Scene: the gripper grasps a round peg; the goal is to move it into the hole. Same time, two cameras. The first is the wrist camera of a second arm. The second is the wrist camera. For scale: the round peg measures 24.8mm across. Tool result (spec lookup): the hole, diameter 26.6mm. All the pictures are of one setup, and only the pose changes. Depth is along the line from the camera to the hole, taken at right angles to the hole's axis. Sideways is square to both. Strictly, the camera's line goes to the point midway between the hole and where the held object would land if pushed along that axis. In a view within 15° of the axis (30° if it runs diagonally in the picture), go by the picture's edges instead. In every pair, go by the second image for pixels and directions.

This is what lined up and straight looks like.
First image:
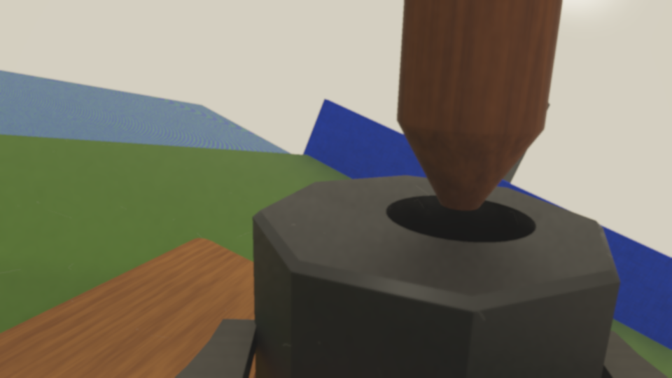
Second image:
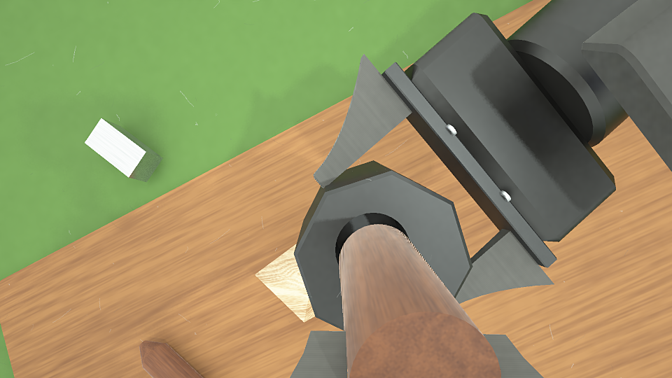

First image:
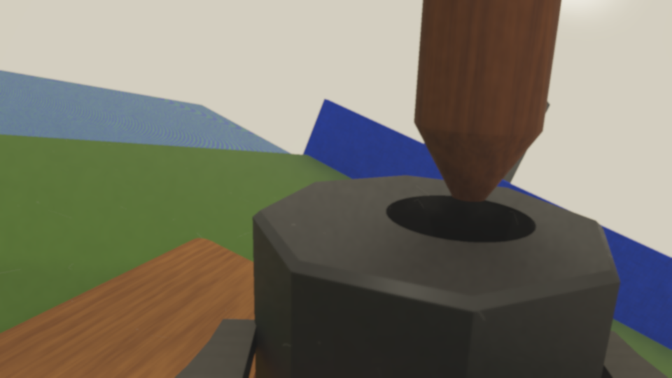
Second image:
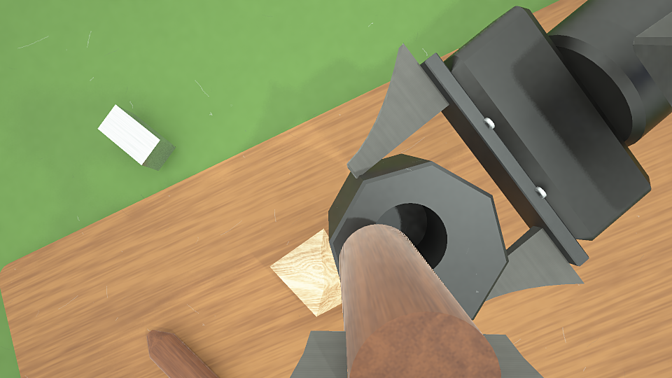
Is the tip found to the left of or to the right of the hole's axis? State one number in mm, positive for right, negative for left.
-13

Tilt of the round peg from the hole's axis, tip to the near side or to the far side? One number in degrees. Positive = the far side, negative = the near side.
0

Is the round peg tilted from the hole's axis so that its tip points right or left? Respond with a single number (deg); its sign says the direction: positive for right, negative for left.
0

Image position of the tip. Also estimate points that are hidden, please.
(373, 251)

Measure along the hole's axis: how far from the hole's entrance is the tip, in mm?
0 mm
